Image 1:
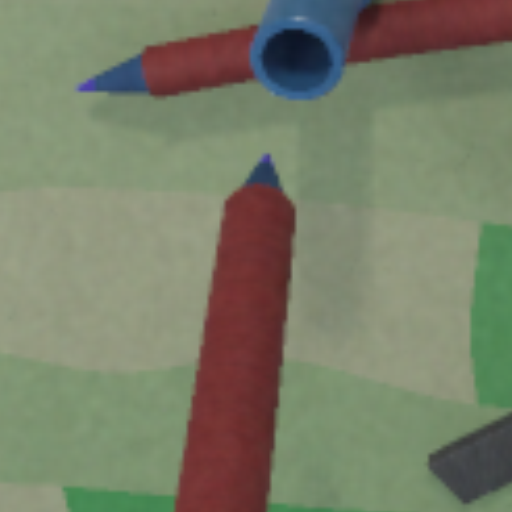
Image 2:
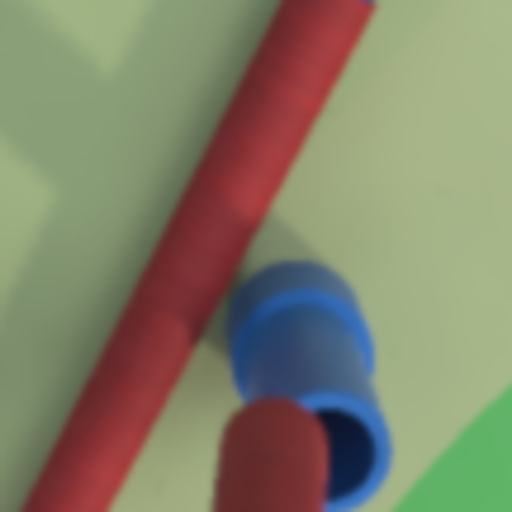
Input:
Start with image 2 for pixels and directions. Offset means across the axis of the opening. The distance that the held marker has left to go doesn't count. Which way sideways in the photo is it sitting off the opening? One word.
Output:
left
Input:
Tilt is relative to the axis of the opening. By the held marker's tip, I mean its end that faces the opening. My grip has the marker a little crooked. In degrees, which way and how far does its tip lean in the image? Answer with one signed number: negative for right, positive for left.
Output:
-6°
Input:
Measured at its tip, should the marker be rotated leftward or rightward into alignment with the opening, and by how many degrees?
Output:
Leftward, 6°
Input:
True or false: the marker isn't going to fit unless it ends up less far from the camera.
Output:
False
